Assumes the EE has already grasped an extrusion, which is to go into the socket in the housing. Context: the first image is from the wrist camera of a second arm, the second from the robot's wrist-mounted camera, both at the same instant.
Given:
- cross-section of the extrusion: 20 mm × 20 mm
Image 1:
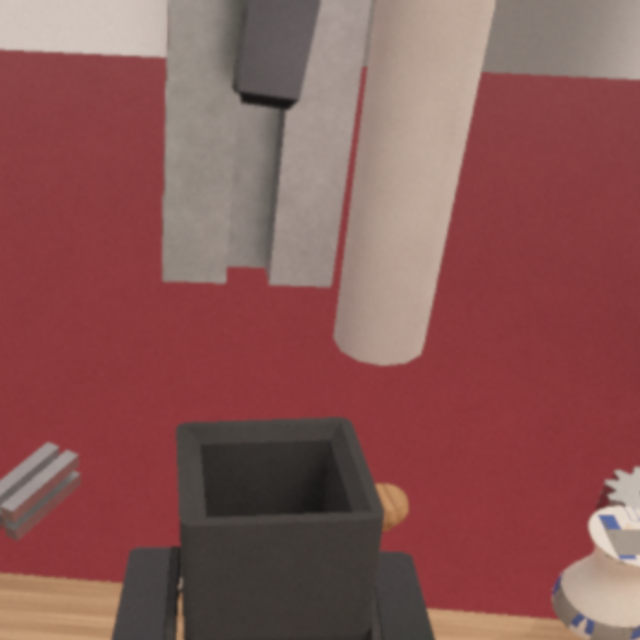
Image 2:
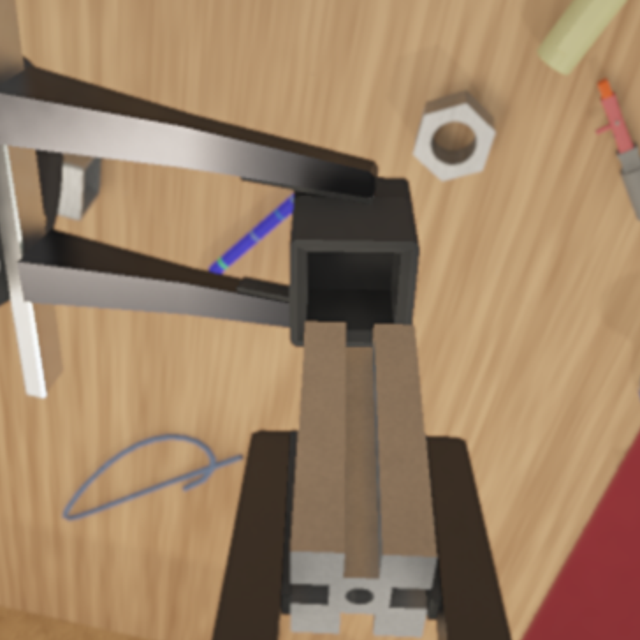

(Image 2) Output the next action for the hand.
Tilt the extrusion's tail end 4 degrees towards the camera, pivoting on its tip. Shift the extrusion 0.6 mm left and 5.0 mm away from the camera. Then push it straight in.
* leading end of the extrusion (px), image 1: (241, 254)
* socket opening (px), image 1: (272, 466)
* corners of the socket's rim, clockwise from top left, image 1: (199, 433), (330, 429), (354, 503), (206, 509)
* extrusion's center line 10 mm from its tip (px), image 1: (247, 173)
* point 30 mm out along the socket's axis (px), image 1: (279, 269)
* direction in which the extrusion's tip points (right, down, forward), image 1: [-0.06, 0.82, 0.57]
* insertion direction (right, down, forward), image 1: [0.01, 0.82, 0.57]
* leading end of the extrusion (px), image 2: (357, 365)
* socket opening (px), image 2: (352, 297)
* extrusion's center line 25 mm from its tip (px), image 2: (358, 462)
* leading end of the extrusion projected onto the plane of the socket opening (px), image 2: (354, 277)
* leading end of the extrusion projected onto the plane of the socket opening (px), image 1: (238, 466)
